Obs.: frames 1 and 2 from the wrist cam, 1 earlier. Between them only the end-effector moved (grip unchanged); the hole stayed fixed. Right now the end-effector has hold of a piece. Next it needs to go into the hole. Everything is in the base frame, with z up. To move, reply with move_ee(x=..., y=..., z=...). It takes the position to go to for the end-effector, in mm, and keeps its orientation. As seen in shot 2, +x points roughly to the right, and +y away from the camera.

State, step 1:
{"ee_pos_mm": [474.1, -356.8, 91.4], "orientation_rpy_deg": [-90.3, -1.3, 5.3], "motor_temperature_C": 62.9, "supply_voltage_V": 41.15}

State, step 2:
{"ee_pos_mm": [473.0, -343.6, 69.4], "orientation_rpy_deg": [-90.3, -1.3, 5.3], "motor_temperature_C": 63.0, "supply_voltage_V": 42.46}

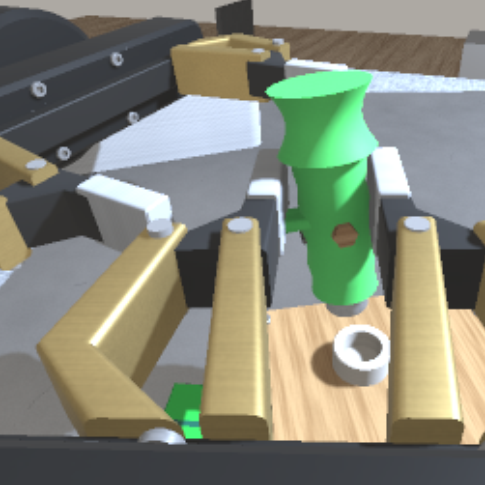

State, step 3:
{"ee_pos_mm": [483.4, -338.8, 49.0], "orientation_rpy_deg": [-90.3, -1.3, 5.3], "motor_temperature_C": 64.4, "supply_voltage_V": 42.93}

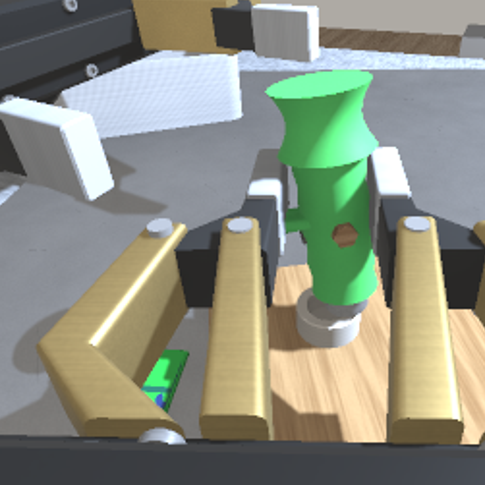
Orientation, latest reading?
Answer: [-90.3, -1.3, 5.3]
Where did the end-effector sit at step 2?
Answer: [473.0, -343.6, 69.4]
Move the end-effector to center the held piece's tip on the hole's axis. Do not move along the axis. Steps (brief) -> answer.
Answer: Now at [483.4, -338.8, 49.0]
Move by [-5.2, 0.4, 0.0]
x: 483.4 - 5.2 = 478.2
y: -338.8 + 0.4 = -338.4
z: 49.0 + 0.0 = 49.0
Answer: move_ee(x=478.2, y=-338.4, z=49.0)
